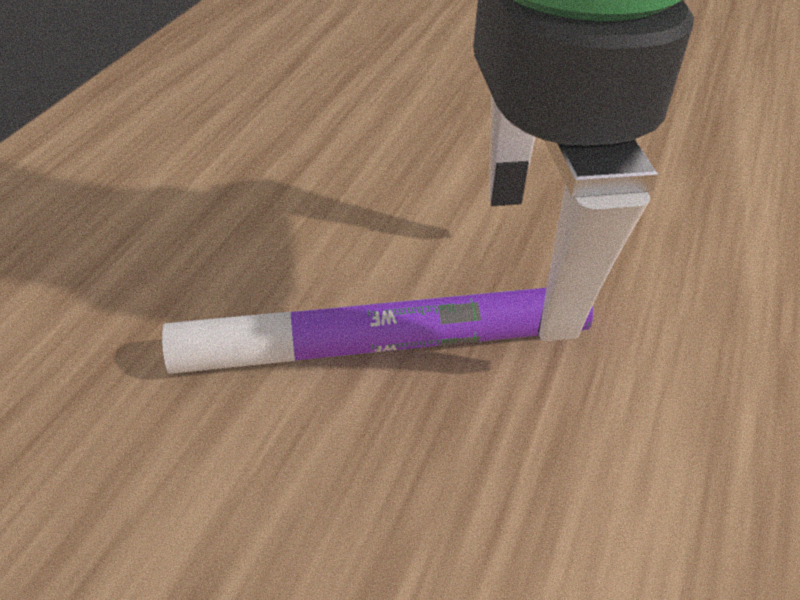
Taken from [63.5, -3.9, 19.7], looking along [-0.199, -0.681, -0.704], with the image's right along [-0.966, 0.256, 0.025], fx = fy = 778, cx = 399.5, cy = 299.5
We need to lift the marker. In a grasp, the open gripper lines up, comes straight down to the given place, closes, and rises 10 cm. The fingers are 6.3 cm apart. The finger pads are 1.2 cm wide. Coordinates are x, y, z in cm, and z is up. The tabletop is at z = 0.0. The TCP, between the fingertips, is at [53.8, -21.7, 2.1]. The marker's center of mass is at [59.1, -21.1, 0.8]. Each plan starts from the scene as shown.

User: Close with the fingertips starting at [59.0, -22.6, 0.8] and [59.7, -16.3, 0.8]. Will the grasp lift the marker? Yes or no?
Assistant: Yes

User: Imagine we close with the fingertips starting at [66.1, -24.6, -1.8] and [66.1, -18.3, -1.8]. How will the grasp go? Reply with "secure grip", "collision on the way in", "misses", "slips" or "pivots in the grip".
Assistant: collision on the way in

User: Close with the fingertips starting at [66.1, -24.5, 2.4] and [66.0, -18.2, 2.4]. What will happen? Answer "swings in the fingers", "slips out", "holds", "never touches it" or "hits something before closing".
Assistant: never touches it

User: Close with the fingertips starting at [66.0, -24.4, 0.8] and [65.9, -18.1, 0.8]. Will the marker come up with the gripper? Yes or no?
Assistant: Yes

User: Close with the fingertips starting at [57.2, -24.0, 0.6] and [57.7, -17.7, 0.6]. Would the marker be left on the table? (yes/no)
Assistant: no
